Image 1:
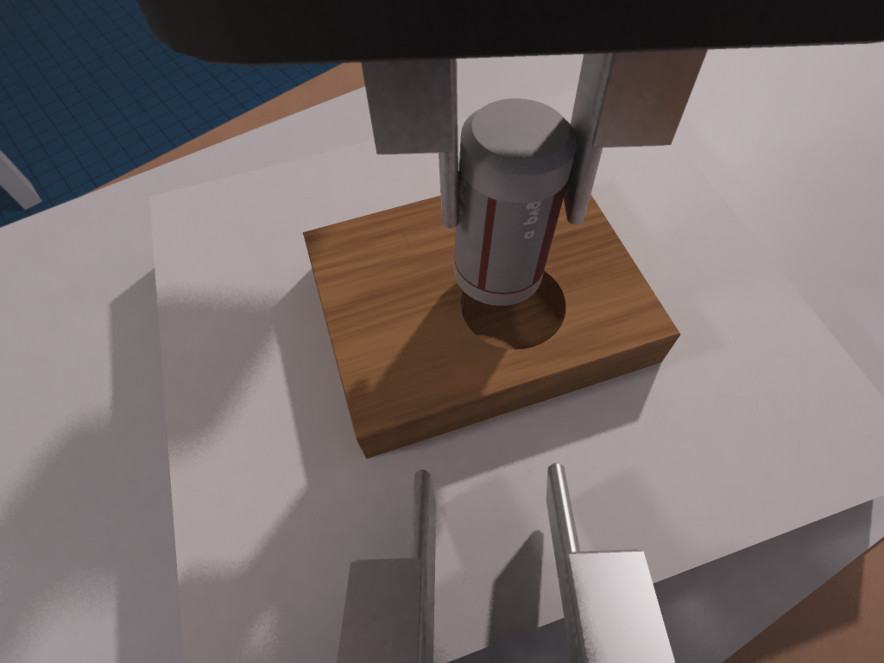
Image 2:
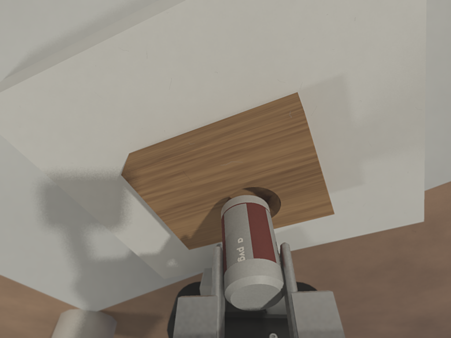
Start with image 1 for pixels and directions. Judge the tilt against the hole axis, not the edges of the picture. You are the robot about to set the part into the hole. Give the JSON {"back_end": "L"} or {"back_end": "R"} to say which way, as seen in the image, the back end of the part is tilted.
{"back_end": "R"}

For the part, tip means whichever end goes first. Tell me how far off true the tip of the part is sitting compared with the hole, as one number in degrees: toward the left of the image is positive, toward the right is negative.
3°

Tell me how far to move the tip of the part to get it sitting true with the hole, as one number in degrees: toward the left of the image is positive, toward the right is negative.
-3°

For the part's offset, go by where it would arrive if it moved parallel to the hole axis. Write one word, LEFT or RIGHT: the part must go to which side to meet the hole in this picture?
RIGHT

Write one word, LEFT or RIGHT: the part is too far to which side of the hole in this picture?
LEFT

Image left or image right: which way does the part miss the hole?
Image left

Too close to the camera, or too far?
Too far.

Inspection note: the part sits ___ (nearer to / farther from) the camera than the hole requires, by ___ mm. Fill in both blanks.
Farther from, 4.3 mm

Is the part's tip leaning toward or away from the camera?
It's leaning toward the camera.

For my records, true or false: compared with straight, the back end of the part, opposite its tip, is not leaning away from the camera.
False
